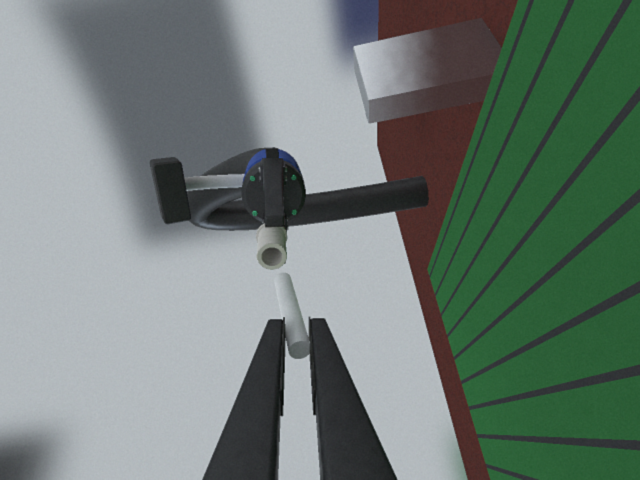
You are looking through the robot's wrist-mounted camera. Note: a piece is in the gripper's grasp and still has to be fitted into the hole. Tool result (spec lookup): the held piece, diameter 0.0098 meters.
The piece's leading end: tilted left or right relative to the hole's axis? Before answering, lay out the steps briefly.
Leading end at [282, 279]
50 mm back along its center line: [296, 337]
If it were straight, that would be at [286, 338]
The difference has a component of 10.5 px right
At about 2.28 px/mm, that's 10.5 / 2.28 = 4.6 mm
Its rear end leans asin(4.6 / 50) = 5° that way, so its leading end points left
Answer: Left
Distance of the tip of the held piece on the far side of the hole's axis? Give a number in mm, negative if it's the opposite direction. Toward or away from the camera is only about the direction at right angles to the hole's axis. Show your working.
Leading end at [282, 279], hole at [271, 256]
Gap along the axis ≈ 14.6 mm
Pushed straight in, it lands at [281, 267]
Its miss has a component of 11.2 px away from the camera
Scale that way ≈ 1.46 px/mm
Offset = 11.2 / 1.46 = 7.7 mm
Answer: 7.7
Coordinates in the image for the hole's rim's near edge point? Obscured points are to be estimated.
[271, 247]
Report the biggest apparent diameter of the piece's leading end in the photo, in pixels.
17 px
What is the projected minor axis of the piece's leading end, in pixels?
14 px
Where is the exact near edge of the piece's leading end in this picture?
[282, 272]
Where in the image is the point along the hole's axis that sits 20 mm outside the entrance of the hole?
[272, 273]
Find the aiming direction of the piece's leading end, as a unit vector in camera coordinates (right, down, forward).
[-0.19, -0.41, 0.89]
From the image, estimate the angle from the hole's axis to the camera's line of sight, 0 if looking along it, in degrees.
27°
